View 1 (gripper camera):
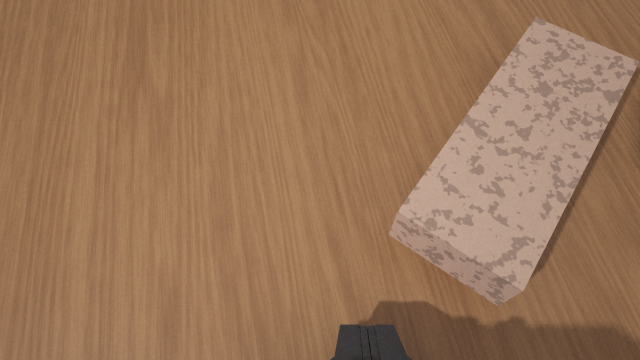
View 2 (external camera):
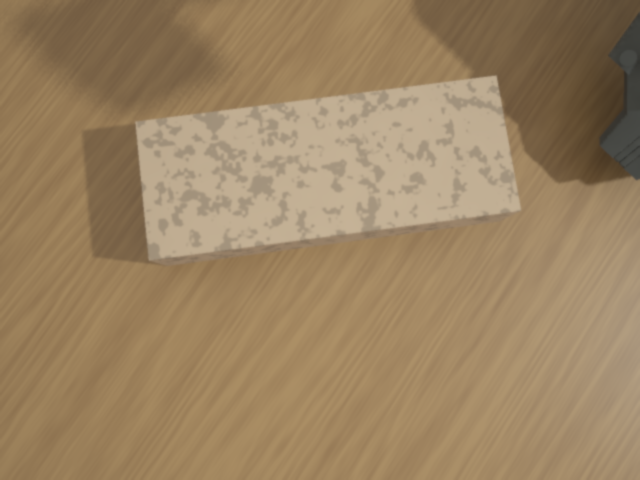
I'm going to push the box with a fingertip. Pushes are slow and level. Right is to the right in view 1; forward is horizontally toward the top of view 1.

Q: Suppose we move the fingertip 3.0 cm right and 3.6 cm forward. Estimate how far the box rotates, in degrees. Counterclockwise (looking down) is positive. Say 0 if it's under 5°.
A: 0

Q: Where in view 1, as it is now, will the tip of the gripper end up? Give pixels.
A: (449, 235)

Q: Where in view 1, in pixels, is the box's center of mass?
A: (519, 144)

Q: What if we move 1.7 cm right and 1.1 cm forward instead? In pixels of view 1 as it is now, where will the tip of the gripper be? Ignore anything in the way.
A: (419, 309)
